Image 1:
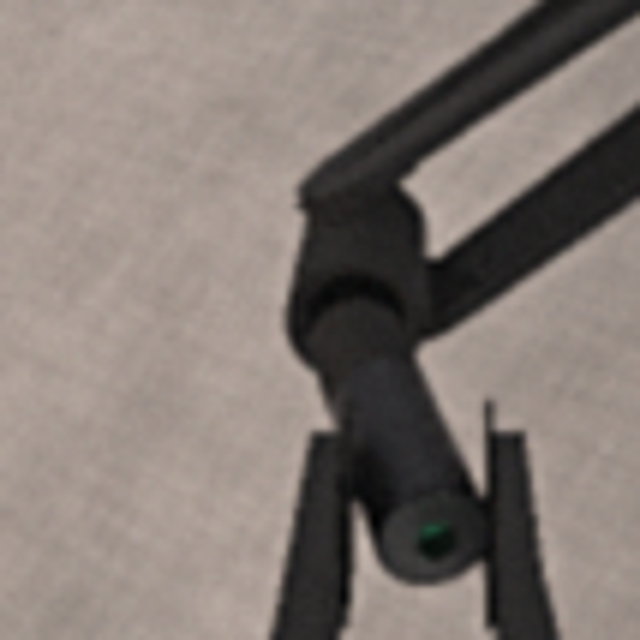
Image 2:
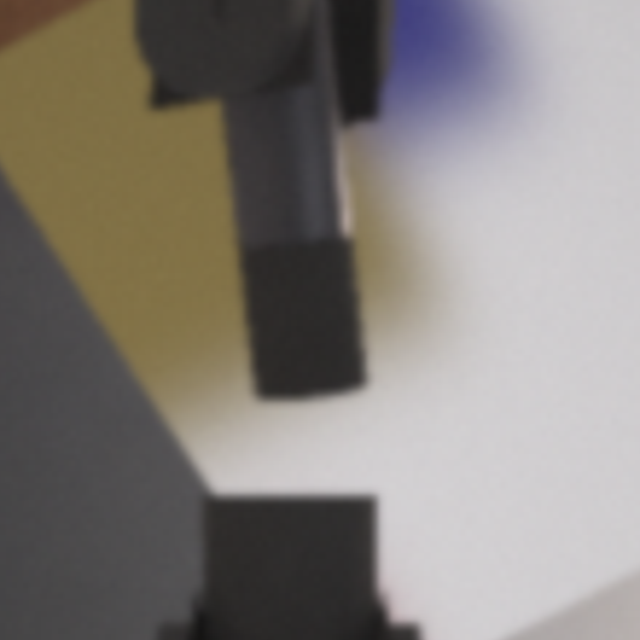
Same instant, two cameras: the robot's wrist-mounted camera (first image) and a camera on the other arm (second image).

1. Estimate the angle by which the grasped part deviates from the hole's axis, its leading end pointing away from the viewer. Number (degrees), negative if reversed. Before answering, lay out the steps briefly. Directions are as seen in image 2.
If it were straight, the grasped part would be seen about 94° from end-on
It's seen about 82° from end-on
Its tail end leans 94 - 82 = 12° toward the viewer, so its leading end points away from the viewer
Answer: 12
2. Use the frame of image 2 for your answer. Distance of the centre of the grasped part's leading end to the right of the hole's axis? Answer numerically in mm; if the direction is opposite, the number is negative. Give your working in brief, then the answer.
Leading end at x=311, y=392, hole at x=290, y=495
Gap along the axis ≈ 12.7 mm
Pushed straight in, it lands at x=311, y=495
Its miss has a component of 21.0 px to the right
Scale that way ≈ 8.02 px/mm
Offset = 21.0 / 8.02 = 2.6 mm
Answer: 2.6
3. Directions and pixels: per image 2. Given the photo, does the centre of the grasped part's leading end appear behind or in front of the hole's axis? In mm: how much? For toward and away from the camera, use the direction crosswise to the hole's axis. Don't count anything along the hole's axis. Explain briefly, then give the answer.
Image 2: leading end at x=311, y=392, hole at x=290, y=495
Image 1: leading end at x=355, y=342, hole at x=354, y=324
Let g be the gap along the axis, d the offset away from image 2's camera, and s the offset to the right in image 2
s ≈ 2.6 mm
In image 2 it looks 12.7 mm out along the axis: 1.0 g + 0.01 d = 12.7
In image 1 it looks 0.4 mm across the axis (right is positive): -0.8 d - 0.6 s = 0.4
Solving: g = 12.7 mm, d = -2.4 mm
Answer: In front, 2.4 mm
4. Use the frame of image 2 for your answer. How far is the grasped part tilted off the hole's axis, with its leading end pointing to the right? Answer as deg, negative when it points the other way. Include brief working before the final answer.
Leading end at x=311, y=392
30 mm back along its center line: x=285, y=151
If it were straight, that would be at x=311, y=156
The difference has a component of 26.3 px to the left
At about 8.07 px/mm, that's 26.3 / 8.07 = 3.3 mm
Its tail end leans asin(3.3 / 30) = 6° that way, so its leading end points to the right
Answer: 6
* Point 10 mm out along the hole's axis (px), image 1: x=351, y=355
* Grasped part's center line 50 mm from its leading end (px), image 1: x=434, y=539
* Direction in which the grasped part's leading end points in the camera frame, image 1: [-0.22, -0.42, 0.88]
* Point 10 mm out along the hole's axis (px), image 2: x=290, y=415
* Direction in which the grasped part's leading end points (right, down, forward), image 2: [0.11, 0.97, 0.21]
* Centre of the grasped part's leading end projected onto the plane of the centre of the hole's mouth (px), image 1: x=360, y=304
